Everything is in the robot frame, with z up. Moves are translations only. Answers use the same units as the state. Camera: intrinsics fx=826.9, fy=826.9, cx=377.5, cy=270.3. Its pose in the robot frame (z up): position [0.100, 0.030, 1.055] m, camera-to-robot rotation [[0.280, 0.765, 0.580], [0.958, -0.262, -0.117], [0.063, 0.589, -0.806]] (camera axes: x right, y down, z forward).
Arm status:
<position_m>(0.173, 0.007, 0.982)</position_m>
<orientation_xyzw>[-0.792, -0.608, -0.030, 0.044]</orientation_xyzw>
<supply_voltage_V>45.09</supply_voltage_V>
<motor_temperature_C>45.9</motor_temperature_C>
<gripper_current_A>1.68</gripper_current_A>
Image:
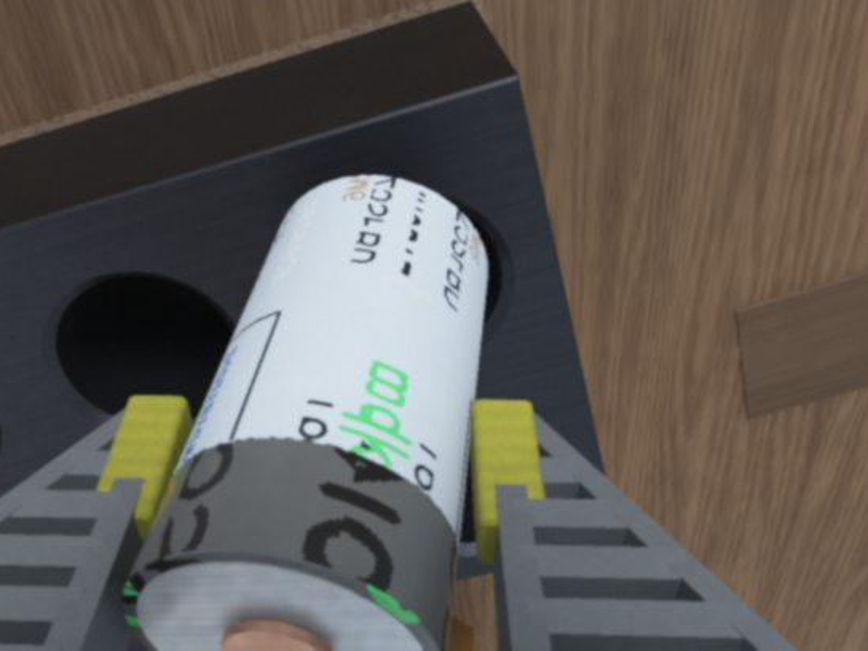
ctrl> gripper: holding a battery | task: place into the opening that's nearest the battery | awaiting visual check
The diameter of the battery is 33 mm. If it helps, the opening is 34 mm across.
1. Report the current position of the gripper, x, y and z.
(0.173, 0.007, 0.982)
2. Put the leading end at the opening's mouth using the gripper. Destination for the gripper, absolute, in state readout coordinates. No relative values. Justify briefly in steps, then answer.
Now at (0.173, 0.007, 0.982)
Move by (0.016, 0.001, -0.013)
x: 0.173 + 0.016 = 0.189
y: 0.007 + 0.001 = 0.008
z: 0.982 - 0.013 = 0.969
=> (0.189, 0.008, 0.969)
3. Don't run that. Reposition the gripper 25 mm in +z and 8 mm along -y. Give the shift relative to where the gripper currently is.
(0.000, -0.008, 0.025)
